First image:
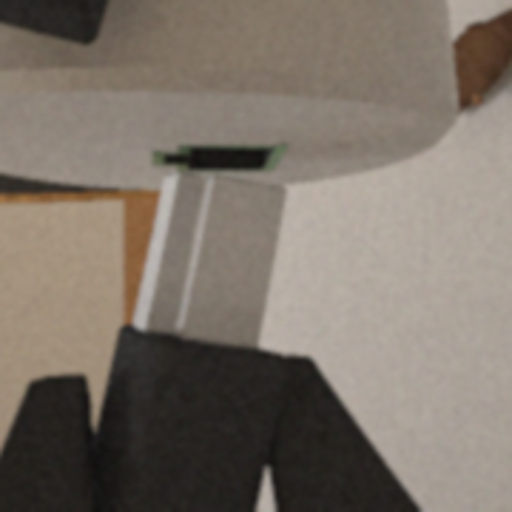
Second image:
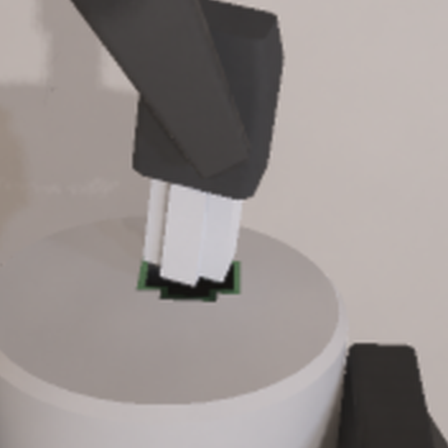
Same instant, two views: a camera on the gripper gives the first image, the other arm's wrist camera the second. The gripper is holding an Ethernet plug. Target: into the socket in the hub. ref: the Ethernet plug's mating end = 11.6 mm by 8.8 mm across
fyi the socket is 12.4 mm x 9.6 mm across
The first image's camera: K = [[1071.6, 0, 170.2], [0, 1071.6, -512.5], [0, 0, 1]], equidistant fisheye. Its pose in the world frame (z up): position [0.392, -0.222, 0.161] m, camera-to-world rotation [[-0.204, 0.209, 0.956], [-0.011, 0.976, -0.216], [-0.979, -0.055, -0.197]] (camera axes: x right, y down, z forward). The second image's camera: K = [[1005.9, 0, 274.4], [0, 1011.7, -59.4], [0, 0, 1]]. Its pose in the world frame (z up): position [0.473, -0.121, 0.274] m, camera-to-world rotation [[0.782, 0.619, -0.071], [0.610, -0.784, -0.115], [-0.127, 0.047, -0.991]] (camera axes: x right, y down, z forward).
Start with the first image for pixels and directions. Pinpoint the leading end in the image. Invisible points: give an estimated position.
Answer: (231, 184)
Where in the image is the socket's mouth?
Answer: (229, 159)
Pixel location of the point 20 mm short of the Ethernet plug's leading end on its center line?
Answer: (188, 390)
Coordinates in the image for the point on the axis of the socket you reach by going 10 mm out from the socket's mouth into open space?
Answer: (229, 263)
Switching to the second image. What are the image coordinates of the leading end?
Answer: (189, 258)
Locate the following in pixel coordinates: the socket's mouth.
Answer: (190, 275)
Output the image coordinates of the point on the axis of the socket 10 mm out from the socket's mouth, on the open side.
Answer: (194, 208)
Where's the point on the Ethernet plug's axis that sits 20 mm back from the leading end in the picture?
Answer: (204, 135)
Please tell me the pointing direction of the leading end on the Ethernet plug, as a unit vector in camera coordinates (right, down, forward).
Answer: [-0.13, 0.93, 0.34]
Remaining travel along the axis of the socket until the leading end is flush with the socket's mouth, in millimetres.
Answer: 2.5 mm
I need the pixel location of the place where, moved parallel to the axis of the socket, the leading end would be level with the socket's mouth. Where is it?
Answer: (188, 274)
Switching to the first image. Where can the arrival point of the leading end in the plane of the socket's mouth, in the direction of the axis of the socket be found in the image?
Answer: (230, 158)
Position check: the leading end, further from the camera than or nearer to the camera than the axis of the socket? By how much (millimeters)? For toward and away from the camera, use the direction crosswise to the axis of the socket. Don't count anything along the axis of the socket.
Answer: 0.2 mm nearer
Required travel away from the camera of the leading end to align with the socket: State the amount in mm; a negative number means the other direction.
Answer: 0.2
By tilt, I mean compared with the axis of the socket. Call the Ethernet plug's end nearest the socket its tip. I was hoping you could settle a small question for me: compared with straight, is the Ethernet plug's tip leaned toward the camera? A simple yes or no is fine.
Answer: Yes
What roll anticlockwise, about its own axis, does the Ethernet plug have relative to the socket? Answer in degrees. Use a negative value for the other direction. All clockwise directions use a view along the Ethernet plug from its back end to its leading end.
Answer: -15
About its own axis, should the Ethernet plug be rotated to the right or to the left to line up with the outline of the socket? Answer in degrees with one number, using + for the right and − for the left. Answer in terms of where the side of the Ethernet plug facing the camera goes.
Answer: -15
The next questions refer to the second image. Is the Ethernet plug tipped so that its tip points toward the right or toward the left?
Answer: Its tip points toward the left.
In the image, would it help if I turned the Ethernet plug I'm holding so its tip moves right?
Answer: Yes
